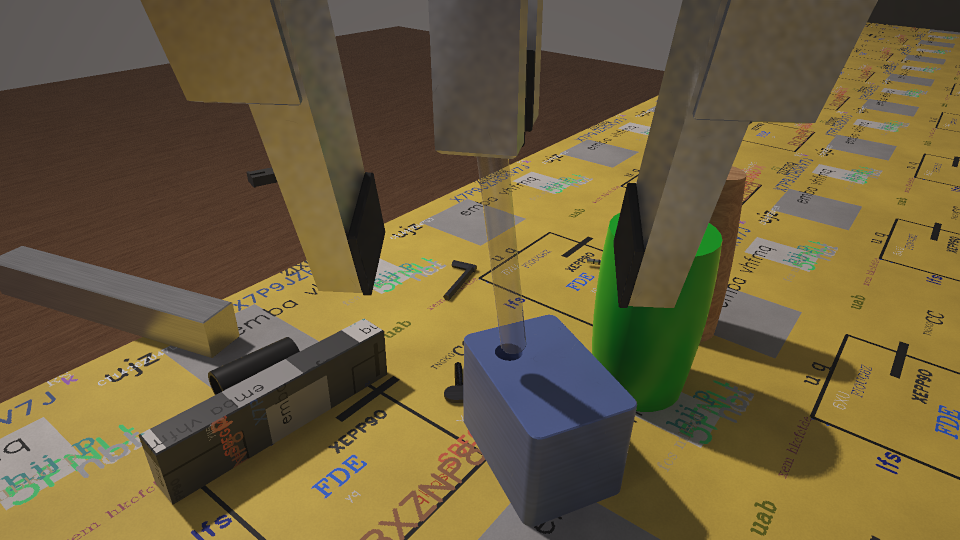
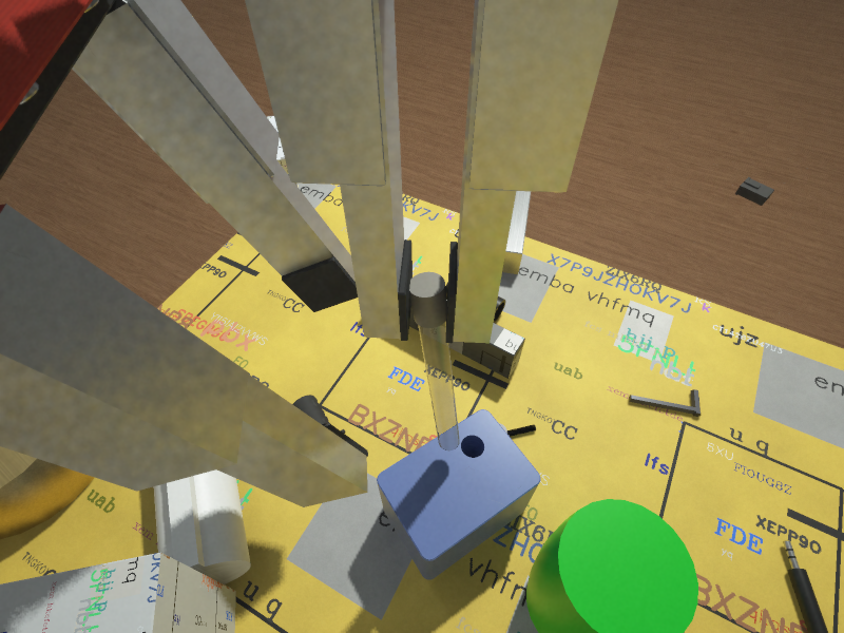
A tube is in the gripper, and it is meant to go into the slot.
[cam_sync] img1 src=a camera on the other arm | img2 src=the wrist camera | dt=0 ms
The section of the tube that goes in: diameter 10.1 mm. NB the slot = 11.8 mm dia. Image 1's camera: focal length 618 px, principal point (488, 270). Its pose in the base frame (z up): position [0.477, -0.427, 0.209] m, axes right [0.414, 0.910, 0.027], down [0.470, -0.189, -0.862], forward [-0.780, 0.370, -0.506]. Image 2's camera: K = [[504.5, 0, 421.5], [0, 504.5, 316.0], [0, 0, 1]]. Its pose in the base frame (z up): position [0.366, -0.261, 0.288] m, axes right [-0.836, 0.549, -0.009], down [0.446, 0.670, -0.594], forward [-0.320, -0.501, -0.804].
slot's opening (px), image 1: (508, 351)
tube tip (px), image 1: (513, 346)
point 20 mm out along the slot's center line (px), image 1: (510, 312)
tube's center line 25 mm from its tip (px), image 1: (508, 296)
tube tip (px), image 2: (449, 442)
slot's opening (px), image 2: (472, 446)
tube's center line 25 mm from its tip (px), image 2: (445, 413)
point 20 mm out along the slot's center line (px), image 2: (475, 429)
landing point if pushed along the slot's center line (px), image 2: (448, 452)
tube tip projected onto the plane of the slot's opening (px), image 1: (512, 371)

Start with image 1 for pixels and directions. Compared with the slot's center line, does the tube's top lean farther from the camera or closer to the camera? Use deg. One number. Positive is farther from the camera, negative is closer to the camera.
-5

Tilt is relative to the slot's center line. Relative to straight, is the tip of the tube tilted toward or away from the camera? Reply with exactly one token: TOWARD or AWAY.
AWAY

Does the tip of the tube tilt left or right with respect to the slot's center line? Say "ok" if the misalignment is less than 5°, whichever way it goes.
right

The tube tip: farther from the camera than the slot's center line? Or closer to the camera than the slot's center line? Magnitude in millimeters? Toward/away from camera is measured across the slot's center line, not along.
12.4 mm closer

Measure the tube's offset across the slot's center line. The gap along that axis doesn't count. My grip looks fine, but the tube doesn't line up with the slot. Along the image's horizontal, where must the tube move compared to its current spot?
To the left of it.

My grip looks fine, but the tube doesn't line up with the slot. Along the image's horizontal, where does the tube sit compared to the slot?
To the right of it.
